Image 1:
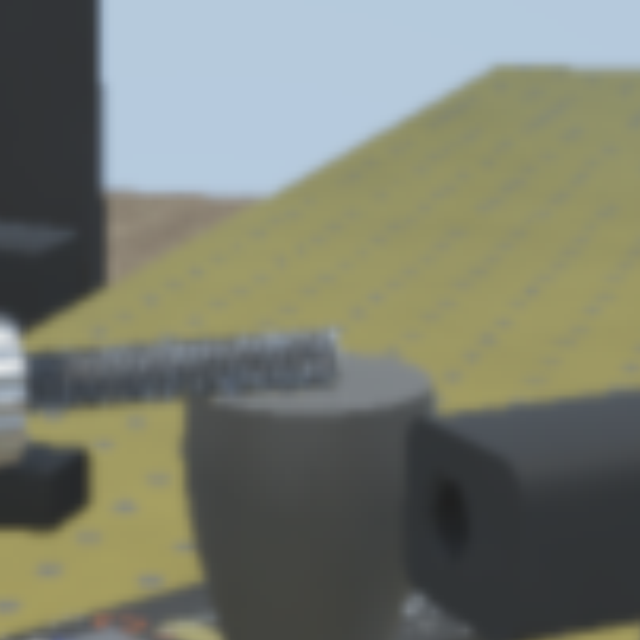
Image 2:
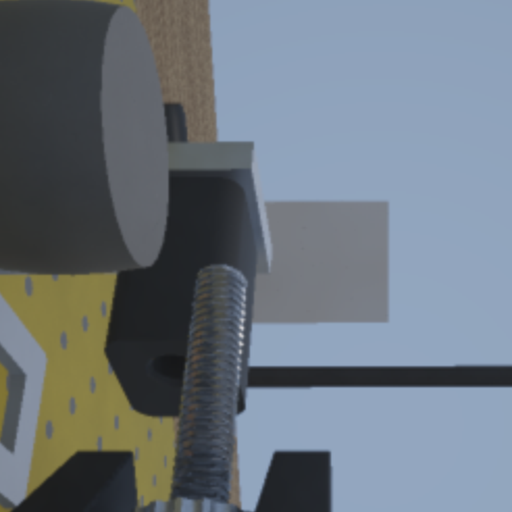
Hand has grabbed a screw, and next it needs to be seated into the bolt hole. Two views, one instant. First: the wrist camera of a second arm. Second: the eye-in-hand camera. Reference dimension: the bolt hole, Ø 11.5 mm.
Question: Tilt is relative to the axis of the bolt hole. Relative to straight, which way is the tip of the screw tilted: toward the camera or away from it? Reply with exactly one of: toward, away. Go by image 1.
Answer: toward
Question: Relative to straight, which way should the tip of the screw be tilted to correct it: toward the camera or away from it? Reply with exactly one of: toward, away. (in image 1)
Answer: away
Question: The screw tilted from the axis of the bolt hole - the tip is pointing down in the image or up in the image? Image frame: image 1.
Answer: Down
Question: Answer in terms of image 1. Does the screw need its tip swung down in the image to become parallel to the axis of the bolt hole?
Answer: No
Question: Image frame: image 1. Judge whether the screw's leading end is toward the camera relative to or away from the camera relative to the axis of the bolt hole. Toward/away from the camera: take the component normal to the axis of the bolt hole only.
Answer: Away
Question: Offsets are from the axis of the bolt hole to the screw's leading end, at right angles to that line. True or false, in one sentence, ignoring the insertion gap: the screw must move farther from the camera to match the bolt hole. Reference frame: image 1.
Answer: False, it must not move farther from the camera.
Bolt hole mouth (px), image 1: (445, 518)
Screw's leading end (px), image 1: (329, 358)
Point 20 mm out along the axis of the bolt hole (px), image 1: (323, 536)
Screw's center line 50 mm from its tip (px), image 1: (27, 383)
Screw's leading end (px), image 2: (221, 280)
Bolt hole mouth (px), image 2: (177, 371)
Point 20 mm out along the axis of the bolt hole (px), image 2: (167, 449)
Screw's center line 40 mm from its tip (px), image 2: (203, 460)
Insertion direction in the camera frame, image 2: [0.00, -0.88, 0.47]
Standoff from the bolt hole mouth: 1.8 mm
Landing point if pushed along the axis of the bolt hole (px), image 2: (222, 273)
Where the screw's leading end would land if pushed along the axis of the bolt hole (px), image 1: (340, 357)
